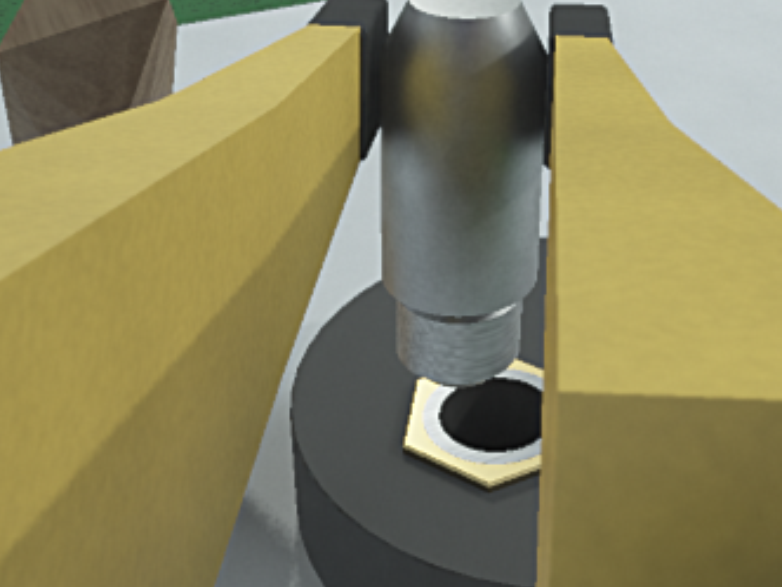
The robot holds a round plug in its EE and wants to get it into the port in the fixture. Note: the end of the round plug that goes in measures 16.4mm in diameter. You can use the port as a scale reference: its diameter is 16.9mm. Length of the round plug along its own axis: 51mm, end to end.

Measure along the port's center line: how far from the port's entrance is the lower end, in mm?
15.6 mm

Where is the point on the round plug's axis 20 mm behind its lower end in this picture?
(460, 230)

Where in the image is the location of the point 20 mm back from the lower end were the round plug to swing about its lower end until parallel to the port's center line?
(457, 230)

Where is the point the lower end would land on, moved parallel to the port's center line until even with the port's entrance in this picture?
(458, 454)

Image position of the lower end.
(458, 360)

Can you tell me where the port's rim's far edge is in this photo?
(495, 377)

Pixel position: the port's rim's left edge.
(438, 414)

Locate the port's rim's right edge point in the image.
(554, 412)

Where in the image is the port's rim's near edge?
(497, 453)

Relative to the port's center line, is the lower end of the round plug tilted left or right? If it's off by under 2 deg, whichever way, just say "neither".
neither

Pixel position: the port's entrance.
(496, 413)

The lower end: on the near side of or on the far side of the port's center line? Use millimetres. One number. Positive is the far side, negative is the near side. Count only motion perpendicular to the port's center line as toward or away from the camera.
-8.5

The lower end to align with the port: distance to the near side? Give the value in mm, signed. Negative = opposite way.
-8.5
